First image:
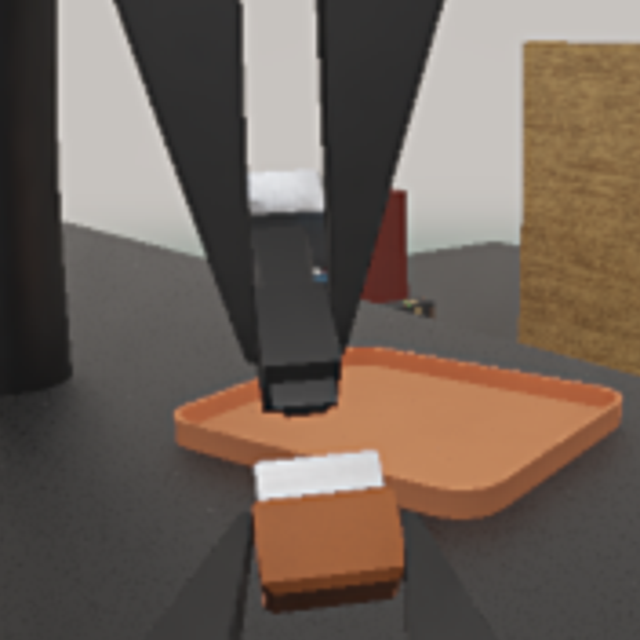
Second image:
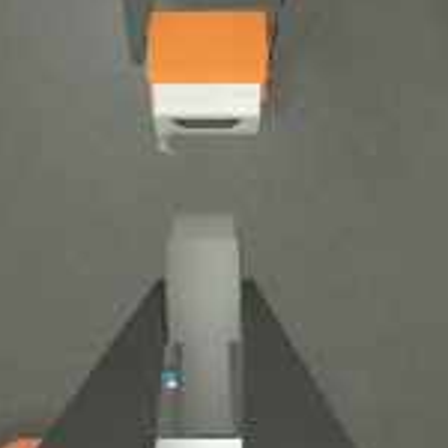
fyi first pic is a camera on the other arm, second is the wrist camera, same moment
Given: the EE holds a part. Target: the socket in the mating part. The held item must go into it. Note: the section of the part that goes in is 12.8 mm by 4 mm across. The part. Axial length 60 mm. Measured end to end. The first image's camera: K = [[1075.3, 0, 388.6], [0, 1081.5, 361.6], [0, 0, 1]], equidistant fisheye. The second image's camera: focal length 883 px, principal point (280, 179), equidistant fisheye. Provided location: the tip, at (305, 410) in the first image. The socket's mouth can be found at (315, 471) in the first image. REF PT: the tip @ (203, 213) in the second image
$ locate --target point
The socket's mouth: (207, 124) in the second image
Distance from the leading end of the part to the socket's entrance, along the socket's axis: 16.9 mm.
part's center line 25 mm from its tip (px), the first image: (288, 315)
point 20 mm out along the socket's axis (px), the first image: (301, 374)
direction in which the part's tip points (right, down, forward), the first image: [0.19, 0.77, -0.61]
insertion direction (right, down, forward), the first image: [0.17, 0.86, -0.48]
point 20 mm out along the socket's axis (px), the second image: (206, 218)
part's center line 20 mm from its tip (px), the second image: (205, 308)
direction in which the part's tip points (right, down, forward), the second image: [-0.02, -0.99, 0.12]
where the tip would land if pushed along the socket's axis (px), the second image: (204, 138)
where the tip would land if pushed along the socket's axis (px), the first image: (317, 490)

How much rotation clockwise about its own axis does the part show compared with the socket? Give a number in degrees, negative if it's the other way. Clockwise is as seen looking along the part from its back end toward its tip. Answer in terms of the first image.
-2

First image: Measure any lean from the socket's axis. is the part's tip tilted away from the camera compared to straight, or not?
no

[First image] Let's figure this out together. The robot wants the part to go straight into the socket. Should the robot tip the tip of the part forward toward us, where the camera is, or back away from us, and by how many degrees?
Back away from us, 9 degrees.

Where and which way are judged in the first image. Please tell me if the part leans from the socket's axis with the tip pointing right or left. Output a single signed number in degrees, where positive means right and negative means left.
1

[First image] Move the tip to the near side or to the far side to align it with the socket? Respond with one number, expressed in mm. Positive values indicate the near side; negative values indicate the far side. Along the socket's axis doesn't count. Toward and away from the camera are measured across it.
9.0

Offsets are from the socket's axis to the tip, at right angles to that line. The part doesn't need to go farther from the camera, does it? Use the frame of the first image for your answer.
No, it doesn't.

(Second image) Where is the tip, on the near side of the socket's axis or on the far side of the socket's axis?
far side
